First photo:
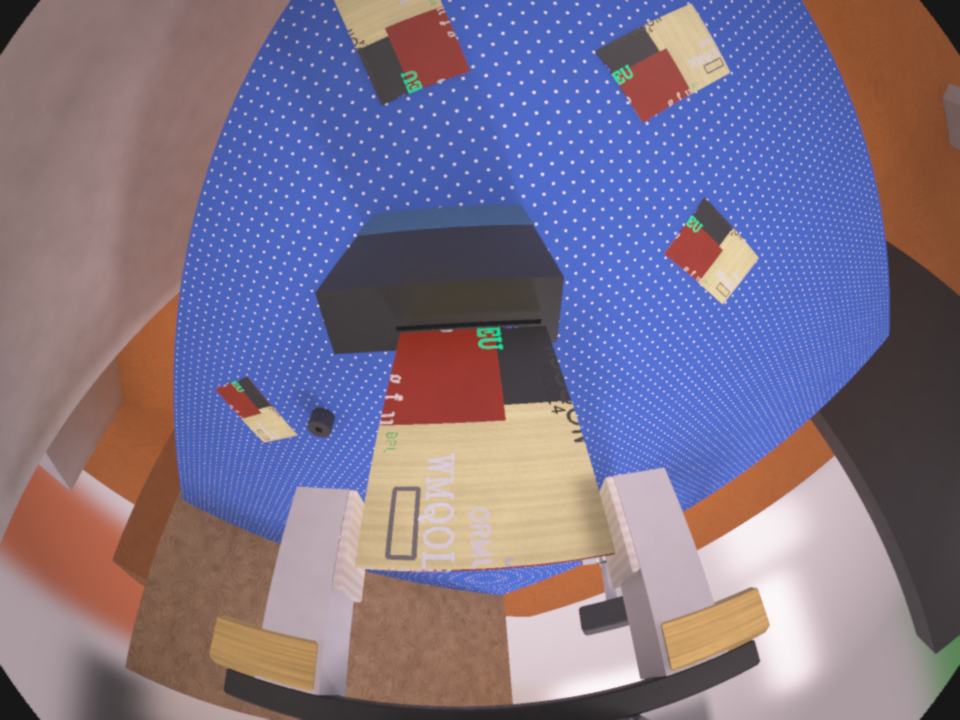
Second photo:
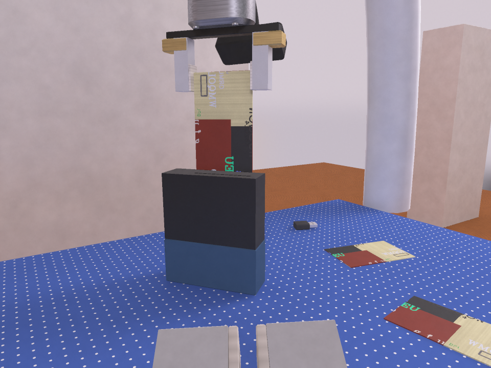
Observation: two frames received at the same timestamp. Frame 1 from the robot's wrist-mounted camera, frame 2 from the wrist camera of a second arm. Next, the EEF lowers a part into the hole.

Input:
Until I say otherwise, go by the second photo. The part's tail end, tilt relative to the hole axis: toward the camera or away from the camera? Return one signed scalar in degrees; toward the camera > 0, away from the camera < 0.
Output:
-0.8
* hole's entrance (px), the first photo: (468, 324)
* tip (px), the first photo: (473, 329)
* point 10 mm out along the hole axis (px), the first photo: (469, 340)
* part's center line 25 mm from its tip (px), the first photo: (475, 373)
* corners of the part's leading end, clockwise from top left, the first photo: (404, 332), (542, 325), (541, 327), (404, 334)
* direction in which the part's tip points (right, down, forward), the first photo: [-0.04, -0.61, 0.79]
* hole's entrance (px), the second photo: (222, 174)
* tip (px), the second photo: (223, 171)
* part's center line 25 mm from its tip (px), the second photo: (223, 143)
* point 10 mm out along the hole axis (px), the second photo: (221, 163)
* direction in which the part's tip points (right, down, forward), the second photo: [0.00, 0.98, 0.19]
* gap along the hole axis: 3 mm
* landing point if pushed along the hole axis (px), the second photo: (223, 174)
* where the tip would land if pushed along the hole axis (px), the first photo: (472, 324)
